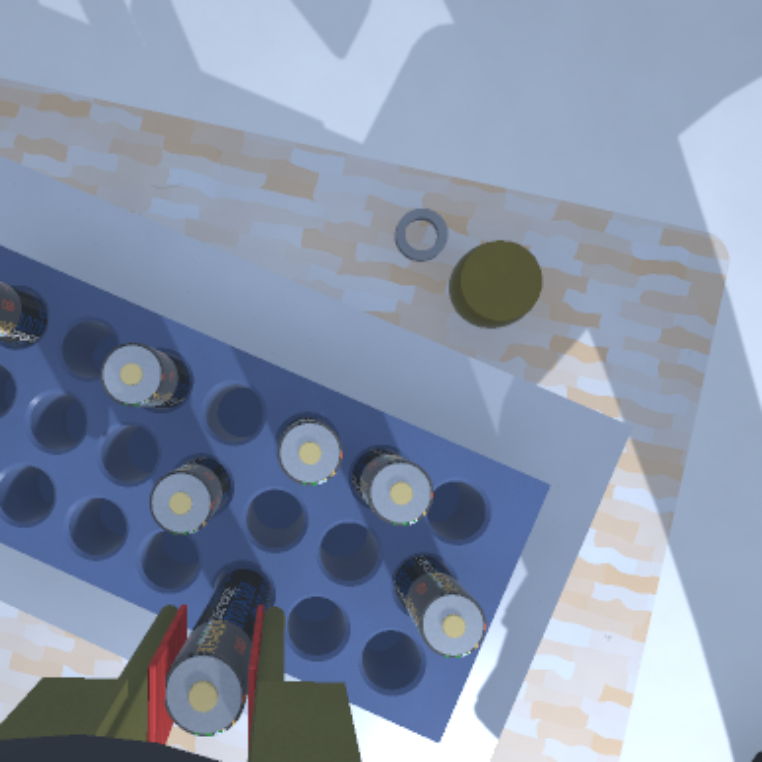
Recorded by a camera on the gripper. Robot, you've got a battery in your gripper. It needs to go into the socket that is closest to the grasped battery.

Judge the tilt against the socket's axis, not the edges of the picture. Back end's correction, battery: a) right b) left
a
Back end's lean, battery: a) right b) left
b
